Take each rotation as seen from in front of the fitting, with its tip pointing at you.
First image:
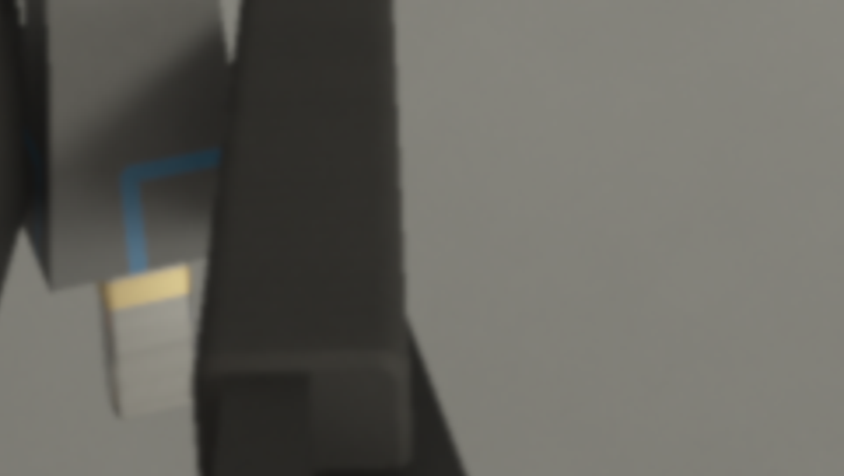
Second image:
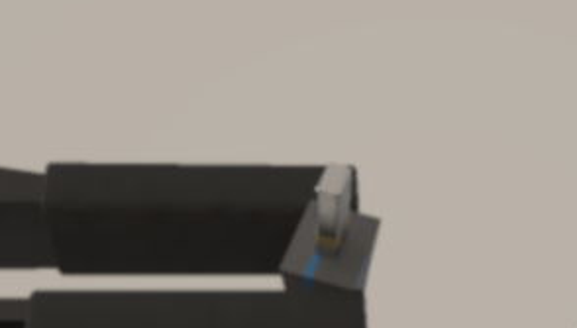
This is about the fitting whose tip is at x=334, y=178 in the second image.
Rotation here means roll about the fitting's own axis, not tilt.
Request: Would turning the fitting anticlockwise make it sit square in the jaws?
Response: Yes

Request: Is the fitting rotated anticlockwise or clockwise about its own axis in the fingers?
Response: Clockwise
